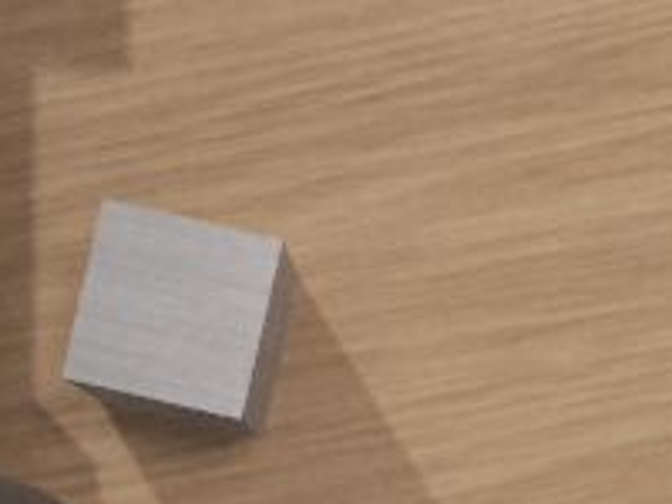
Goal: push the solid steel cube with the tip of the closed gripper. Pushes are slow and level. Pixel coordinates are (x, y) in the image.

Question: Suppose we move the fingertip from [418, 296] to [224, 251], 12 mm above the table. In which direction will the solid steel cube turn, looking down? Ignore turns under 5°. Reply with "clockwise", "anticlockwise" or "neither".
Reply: anticlockwise
